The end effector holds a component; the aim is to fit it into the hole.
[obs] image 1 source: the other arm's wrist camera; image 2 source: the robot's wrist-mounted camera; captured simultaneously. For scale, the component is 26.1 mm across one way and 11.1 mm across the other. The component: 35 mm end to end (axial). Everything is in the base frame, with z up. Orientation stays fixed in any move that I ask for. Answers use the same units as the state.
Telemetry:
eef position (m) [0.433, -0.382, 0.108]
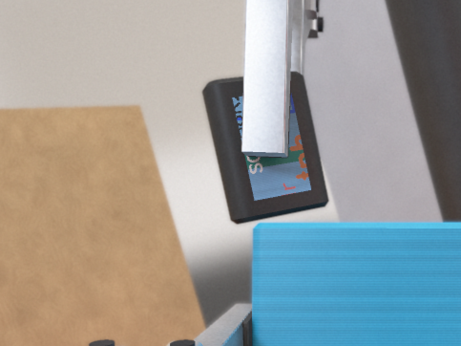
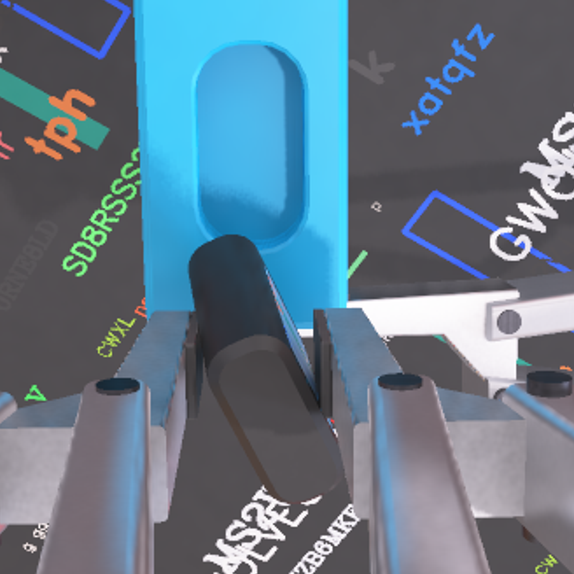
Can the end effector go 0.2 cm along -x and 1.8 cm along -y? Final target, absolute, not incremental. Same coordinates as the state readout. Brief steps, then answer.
Now at [0.433, -0.382, 0.108]
Move by [-0.002, -0.018, 0.000]
x: 0.433 - 0.002 = 0.431
y: -0.382 - 0.018 = -0.400
z: 0.108 + 0.000 = 0.108
Answer: [0.431, -0.400, 0.108]
